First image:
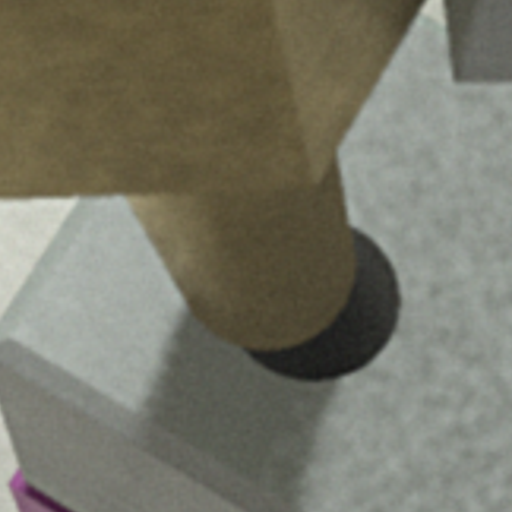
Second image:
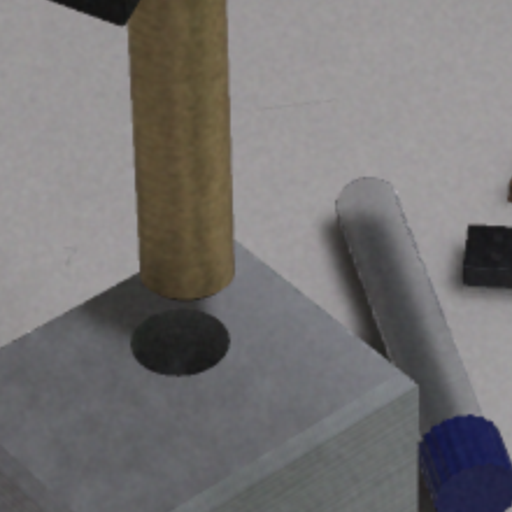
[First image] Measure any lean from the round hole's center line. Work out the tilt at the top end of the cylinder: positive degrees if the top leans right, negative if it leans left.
-8°

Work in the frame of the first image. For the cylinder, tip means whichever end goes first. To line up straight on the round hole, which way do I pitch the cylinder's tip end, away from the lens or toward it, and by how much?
Toward the lens, 5°

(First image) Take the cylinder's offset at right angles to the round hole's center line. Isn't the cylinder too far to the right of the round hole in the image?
No

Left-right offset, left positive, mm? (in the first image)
3.5 mm

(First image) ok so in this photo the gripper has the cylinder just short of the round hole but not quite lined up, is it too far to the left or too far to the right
too far to the left
